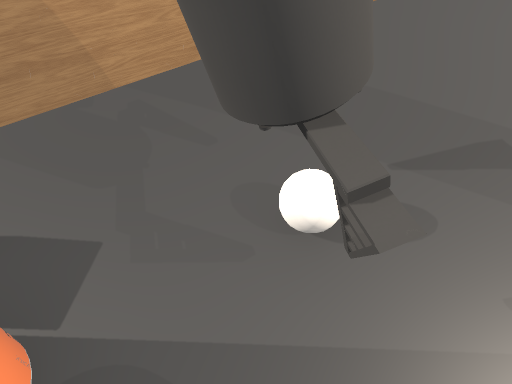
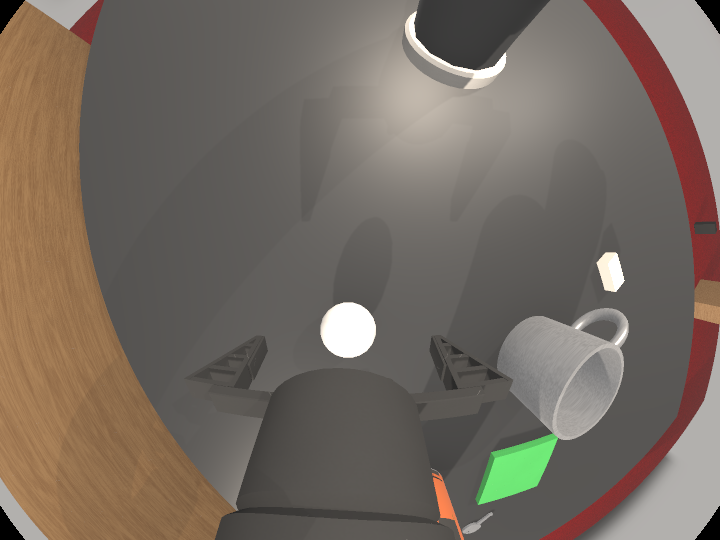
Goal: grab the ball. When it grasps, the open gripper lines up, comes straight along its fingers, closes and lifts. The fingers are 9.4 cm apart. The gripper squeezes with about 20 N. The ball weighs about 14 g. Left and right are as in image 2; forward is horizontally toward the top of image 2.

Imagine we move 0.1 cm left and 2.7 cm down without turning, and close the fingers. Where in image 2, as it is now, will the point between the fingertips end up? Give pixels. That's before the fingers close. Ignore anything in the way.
(348, 332)

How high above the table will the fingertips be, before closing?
1.5 cm

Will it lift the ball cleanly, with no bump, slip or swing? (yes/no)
yes
